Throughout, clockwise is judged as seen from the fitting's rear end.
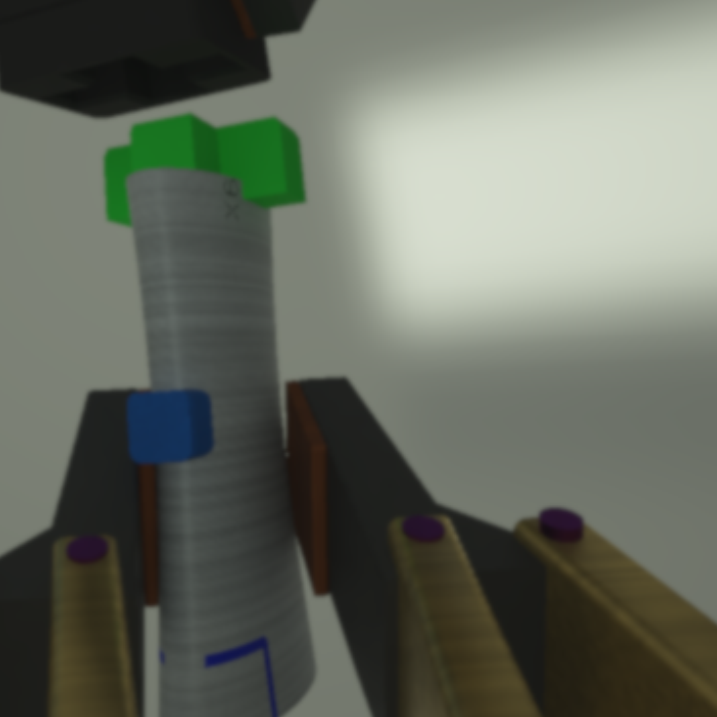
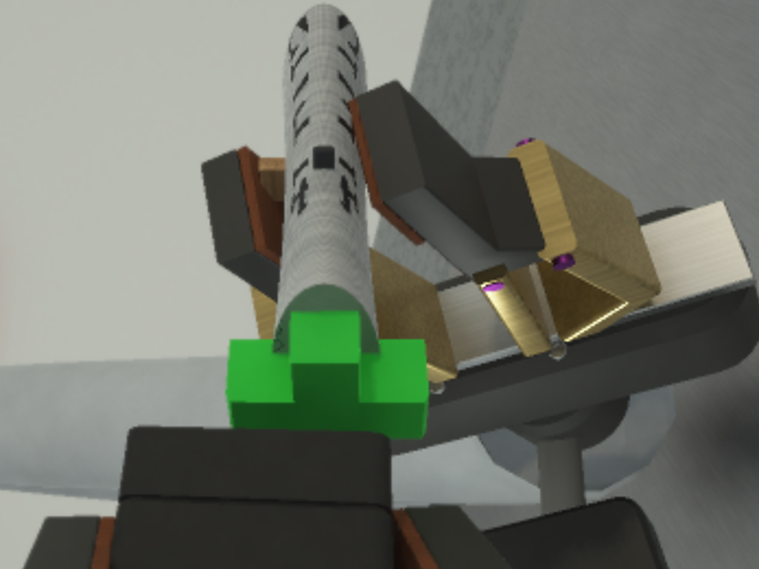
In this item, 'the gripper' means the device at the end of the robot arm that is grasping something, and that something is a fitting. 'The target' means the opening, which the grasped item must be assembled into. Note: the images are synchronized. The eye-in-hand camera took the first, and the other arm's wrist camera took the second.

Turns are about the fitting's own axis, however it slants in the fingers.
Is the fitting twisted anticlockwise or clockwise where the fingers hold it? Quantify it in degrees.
26° anticlockwise
